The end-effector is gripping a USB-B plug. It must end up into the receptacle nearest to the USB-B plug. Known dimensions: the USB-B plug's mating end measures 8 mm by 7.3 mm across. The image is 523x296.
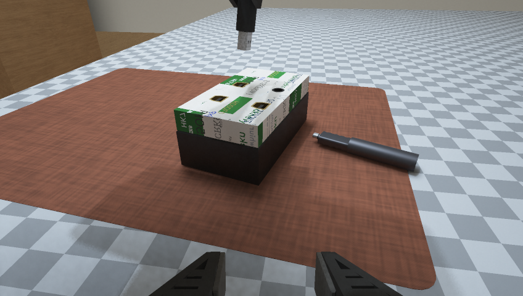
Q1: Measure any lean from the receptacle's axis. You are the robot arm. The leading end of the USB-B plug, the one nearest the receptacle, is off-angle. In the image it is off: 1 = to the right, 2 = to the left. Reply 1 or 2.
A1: 2
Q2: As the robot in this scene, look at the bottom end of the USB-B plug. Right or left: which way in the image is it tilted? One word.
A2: left
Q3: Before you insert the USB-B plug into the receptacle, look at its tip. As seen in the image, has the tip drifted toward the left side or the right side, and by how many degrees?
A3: The left side, 7 degrees
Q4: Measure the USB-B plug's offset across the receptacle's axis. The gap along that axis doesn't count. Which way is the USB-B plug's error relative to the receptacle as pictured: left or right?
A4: Right
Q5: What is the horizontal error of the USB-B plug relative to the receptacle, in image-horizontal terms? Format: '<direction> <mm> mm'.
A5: right 3 mm
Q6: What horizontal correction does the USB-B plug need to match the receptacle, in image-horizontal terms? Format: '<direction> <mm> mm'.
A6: left 3 mm
